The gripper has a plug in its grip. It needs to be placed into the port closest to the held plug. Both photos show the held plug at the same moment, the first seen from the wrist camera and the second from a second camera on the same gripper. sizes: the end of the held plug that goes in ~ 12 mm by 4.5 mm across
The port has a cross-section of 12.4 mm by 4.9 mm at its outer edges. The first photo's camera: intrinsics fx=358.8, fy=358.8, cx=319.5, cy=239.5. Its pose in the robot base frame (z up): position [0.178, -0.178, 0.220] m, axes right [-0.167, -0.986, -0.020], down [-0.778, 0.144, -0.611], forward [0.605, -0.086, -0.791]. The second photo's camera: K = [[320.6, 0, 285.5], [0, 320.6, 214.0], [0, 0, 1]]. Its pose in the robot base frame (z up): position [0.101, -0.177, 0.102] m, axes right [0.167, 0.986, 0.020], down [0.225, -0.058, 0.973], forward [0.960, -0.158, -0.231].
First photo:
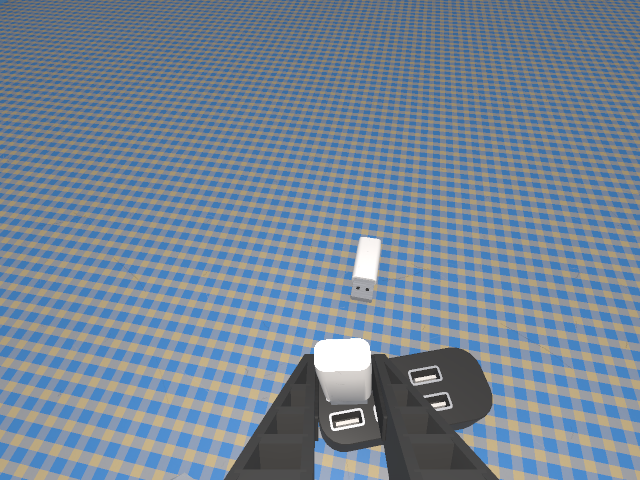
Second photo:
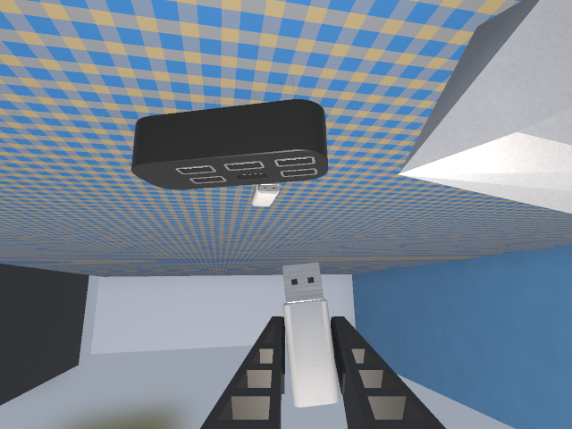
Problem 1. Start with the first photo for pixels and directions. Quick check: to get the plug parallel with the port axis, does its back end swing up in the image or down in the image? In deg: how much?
1° up
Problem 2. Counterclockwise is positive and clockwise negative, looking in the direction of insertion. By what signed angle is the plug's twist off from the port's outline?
-10°
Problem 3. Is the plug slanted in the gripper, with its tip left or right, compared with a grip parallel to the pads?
Right
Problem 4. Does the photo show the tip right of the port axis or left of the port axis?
Left
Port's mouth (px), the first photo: [346, 419]
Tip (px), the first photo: [348, 397]
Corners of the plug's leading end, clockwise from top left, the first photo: [330, 390], [366, 389], [367, 404], [331, 405]
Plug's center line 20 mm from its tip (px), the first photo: [346, 380]
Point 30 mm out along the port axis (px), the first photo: [350, 400]
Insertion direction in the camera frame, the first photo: [0.02, 0.61, 0.79]
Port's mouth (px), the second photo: [294, 161]
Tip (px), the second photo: [300, 263]
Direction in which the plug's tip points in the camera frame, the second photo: [-0.11, -0.96, 0.24]
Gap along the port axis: 36.6 mm
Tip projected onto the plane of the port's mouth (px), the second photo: [297, 161]
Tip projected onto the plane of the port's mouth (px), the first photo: [345, 420]
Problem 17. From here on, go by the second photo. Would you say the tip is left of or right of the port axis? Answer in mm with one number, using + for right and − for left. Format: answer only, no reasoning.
0.8
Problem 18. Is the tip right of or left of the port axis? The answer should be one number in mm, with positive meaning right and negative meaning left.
0.8
